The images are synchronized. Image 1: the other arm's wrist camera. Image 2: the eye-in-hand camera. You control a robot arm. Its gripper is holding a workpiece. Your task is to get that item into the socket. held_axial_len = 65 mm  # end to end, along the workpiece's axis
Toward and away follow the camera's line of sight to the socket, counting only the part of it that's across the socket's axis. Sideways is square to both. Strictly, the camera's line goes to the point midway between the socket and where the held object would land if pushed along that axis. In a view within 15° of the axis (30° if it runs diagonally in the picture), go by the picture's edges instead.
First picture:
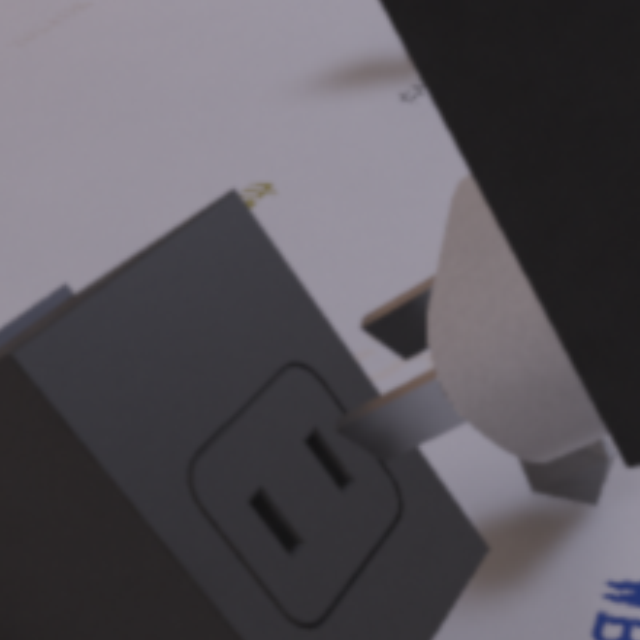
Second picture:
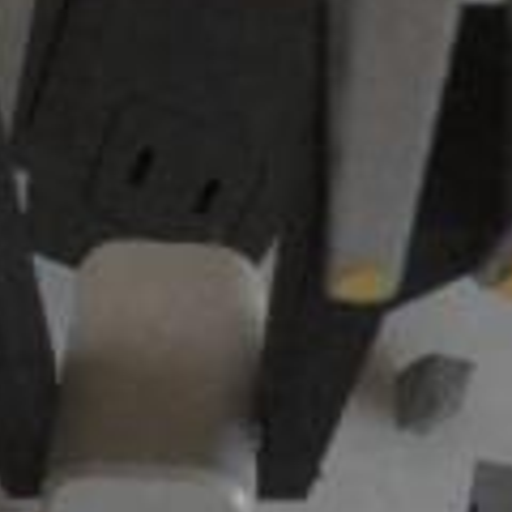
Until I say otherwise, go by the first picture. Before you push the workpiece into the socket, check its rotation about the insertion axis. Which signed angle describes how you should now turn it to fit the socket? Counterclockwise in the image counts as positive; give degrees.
-24.8°

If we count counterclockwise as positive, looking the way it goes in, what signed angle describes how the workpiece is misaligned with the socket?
24.8°

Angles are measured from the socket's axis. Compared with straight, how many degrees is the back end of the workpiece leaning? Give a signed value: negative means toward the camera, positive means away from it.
-5.5°

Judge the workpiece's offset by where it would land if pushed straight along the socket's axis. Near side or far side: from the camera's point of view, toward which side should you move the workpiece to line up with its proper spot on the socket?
Far side

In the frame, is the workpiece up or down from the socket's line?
It's up from the line in the frame.
